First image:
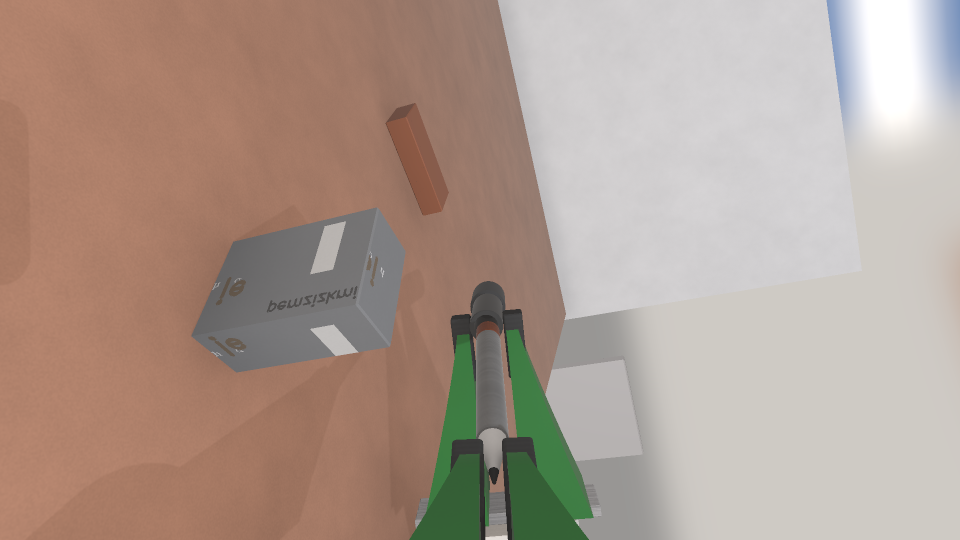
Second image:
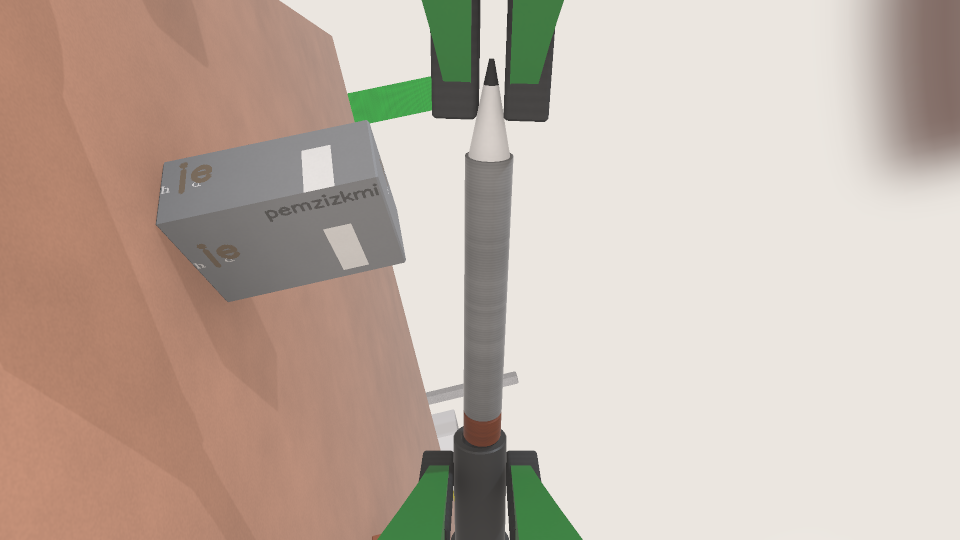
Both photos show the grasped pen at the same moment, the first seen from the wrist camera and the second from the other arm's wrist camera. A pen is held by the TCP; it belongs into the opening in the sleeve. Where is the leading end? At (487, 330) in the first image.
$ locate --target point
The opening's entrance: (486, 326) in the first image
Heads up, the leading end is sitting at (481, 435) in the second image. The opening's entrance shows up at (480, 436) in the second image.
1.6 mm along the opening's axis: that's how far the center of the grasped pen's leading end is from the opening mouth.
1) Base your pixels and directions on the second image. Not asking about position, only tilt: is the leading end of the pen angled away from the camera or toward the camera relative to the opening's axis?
away
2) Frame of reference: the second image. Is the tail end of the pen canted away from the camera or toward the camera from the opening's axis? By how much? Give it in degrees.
toward, 10°
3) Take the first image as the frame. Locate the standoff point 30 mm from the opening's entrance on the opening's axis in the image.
(484, 345)
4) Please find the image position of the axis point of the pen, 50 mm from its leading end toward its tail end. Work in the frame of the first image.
(490, 388)
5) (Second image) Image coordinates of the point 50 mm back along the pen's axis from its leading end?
(485, 280)
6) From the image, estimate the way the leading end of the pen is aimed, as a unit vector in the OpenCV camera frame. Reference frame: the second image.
[-0.02, 0.88, 0.47]
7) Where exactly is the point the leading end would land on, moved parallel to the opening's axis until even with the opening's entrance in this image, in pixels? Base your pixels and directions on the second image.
(481, 440)
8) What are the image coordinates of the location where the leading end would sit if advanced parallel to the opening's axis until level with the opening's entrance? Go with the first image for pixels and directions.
(487, 330)
